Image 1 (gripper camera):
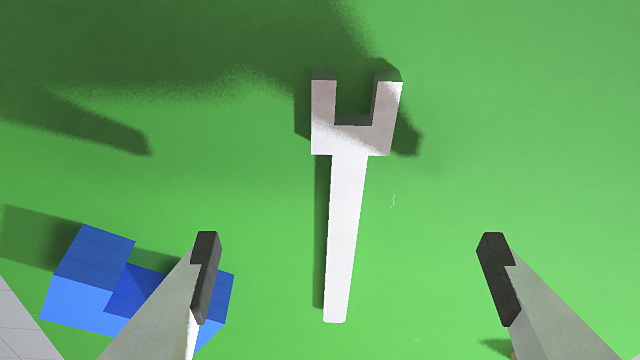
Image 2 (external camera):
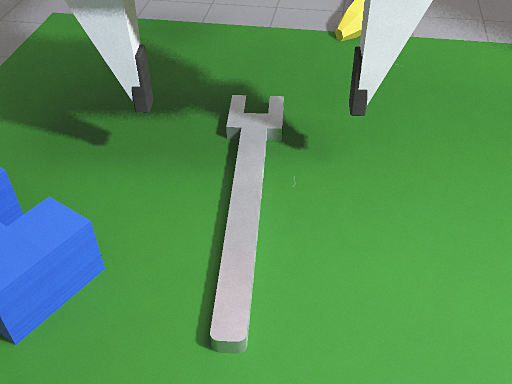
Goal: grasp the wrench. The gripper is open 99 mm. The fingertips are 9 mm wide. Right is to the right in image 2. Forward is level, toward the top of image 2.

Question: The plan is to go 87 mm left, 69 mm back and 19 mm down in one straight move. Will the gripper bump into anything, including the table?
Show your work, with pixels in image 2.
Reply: Path of the gripper's tip: (249, 107) to (49, 237)
Height above the table: 35 mm to 16 mm
After 68 mm, a finger hits the U-shaped block at (5, 170).
Answer: Yes.
